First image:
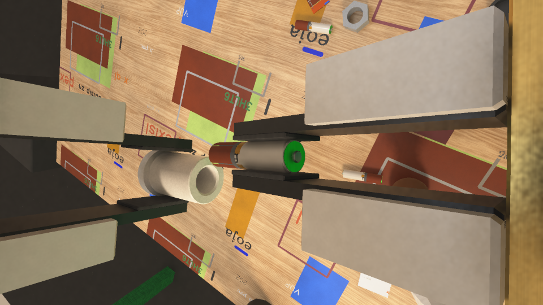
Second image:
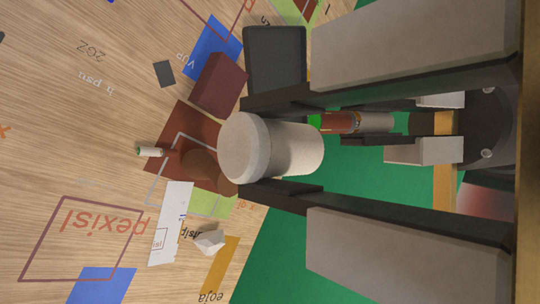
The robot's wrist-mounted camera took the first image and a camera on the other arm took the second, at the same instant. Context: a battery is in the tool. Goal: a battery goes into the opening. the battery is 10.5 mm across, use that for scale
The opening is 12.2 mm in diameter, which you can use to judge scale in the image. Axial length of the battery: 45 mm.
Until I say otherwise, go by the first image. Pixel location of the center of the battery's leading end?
(219, 154)
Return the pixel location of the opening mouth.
(207, 180)
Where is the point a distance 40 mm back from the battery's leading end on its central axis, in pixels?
(285, 156)
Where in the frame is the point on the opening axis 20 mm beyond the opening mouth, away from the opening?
(243, 187)
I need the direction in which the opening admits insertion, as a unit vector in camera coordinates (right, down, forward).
[-0.84, -0.08, 0.53]
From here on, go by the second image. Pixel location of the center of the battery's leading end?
(314, 122)
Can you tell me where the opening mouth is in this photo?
(304, 149)
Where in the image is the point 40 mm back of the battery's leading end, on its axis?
(380, 122)
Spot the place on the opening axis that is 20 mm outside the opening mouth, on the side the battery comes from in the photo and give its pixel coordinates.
(332, 149)
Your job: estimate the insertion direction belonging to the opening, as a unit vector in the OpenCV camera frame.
[-0.76, -0.01, -0.65]
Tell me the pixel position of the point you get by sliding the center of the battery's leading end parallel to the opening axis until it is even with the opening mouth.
(305, 120)
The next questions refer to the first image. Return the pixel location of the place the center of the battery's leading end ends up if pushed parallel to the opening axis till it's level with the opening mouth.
(209, 153)
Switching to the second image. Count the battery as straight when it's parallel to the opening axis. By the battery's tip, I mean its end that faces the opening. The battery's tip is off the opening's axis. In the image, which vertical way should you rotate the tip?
Up
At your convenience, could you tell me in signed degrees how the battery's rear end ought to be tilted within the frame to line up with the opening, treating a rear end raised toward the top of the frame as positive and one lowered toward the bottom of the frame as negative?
-4°
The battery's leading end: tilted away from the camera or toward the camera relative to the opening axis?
Away
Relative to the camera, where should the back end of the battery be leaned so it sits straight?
Away from the camera
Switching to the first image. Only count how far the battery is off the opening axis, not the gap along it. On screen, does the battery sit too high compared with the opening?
Yes
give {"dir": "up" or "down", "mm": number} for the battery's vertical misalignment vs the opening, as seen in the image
{"dir": "up", "mm": 12}
